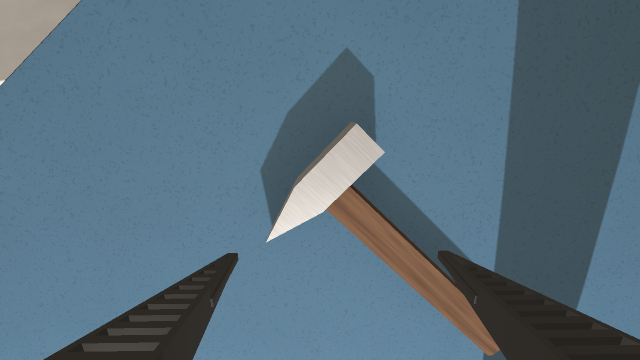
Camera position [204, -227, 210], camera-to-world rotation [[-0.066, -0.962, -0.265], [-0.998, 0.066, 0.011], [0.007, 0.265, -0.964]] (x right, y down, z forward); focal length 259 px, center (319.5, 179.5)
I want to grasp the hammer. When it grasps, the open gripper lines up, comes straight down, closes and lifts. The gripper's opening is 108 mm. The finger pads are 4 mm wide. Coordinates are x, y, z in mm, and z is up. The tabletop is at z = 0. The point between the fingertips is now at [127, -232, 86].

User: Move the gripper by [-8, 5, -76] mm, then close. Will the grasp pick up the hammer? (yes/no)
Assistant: no

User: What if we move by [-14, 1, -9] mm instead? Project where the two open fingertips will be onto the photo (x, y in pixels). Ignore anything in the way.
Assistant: [244, 270] and [427, 268]

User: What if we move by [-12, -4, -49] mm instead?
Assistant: [266, 234] and [413, 232]

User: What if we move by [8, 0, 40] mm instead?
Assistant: [203, 295] and [485, 292]

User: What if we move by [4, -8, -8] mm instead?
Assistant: [256, 242] and [446, 240]

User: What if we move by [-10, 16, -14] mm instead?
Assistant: [220, 259] and [399, 257]

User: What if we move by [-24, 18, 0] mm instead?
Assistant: [212, 295] and [403, 293]
